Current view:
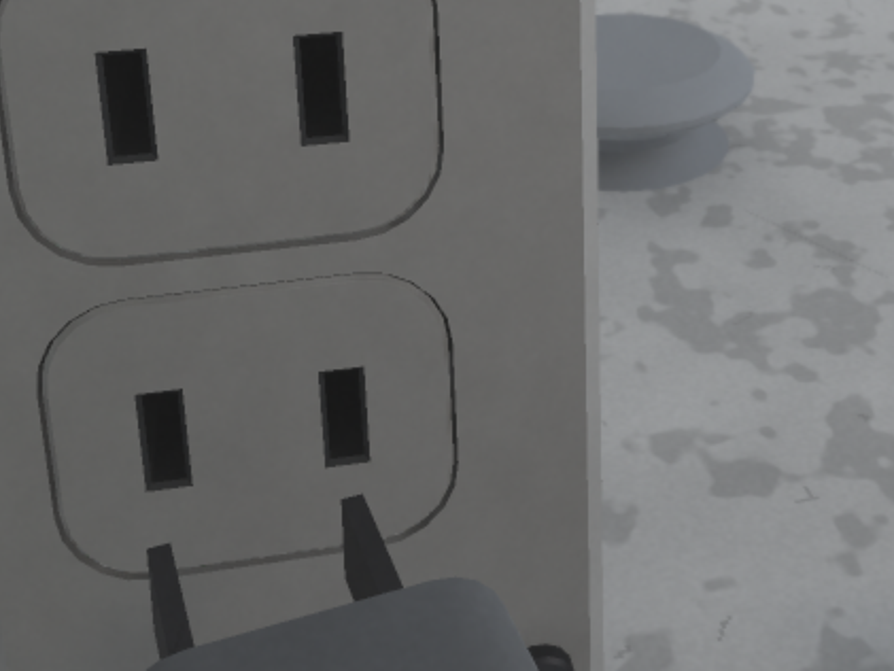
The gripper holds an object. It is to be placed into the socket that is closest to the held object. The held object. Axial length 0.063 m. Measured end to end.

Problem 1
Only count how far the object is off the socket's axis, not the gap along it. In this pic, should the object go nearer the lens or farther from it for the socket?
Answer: Nearer
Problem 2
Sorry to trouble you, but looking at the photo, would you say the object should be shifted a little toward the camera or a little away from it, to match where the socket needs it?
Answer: toward
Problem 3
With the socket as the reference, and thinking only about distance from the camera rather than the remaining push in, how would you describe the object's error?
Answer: Further from the camera than the target
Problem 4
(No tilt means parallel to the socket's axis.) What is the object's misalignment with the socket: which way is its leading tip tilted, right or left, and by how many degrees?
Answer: Left, 11 degrees
